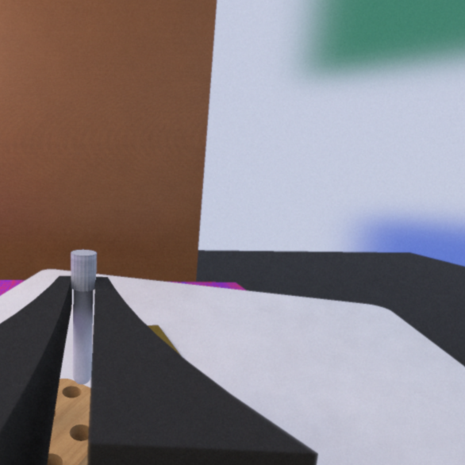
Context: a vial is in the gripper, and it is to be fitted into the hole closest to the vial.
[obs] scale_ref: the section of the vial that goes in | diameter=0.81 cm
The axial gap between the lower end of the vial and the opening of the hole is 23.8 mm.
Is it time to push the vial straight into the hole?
Yes. It's lined up and straight, so push it straight in.
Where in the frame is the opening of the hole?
(80, 432)
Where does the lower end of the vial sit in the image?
(81, 382)
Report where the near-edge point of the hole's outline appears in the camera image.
(80, 441)
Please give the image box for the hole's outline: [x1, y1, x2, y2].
[69, 424, 92, 441]
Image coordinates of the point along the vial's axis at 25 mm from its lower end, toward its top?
(82, 328)
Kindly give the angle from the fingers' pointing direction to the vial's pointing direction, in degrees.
90
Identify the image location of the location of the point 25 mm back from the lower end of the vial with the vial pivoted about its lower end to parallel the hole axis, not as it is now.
(82, 328)
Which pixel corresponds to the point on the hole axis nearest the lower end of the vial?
(81, 383)
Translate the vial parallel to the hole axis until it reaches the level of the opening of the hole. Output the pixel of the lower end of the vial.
(81, 431)
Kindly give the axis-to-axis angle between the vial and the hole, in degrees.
0
